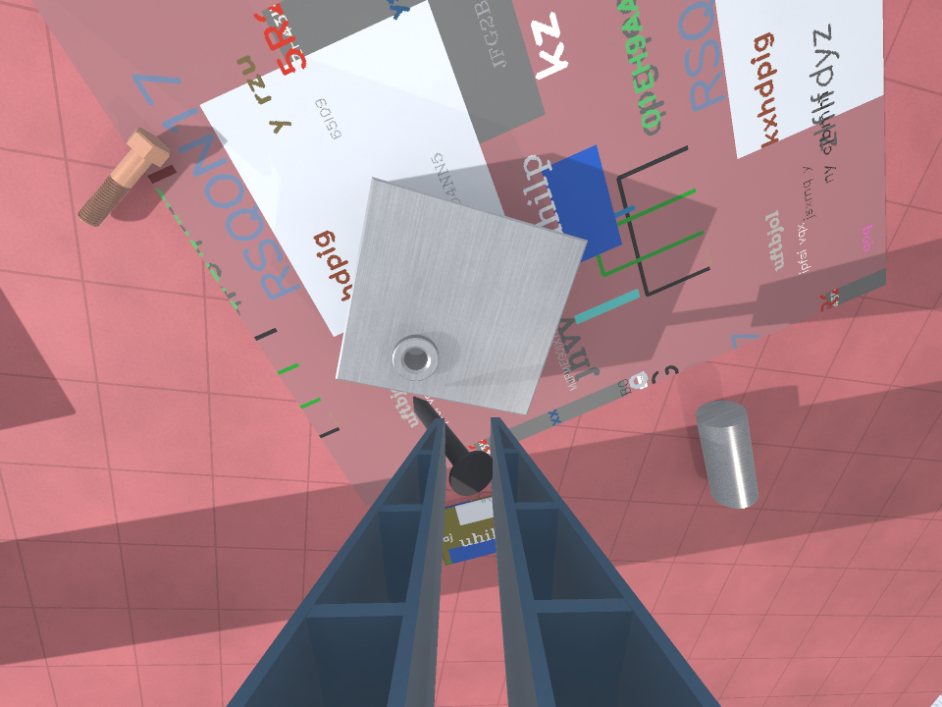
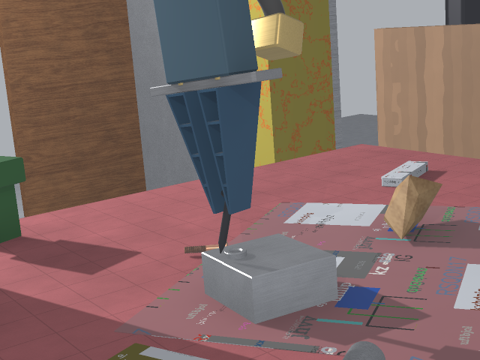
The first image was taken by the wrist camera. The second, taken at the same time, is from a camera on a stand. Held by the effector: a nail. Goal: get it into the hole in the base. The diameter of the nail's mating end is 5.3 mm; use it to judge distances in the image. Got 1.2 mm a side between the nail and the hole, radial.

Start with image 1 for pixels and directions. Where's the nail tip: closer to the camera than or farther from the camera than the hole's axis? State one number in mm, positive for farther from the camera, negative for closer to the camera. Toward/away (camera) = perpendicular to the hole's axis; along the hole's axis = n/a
12.6
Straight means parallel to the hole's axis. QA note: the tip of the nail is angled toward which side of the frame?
Left
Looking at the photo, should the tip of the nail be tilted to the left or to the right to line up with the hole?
To the right.
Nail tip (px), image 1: [413, 397]
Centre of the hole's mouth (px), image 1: [415, 360]
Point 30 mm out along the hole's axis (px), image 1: [415, 402]
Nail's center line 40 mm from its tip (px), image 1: [465, 463]
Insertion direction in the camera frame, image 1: [-0.12, -0.34, 0.93]
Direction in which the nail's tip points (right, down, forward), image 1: [-0.43, -0.32, 0.84]
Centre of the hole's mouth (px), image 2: [235, 250]
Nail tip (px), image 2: [220, 253]
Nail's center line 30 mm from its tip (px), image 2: [227, 213]
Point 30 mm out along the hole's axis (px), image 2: [231, 207]
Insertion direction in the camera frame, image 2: [0.08, 0.97, 0.21]
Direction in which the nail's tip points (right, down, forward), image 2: [-0.15, 0.89, 0.43]
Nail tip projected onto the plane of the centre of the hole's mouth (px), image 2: [220, 255]
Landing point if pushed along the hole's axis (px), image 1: [414, 395]
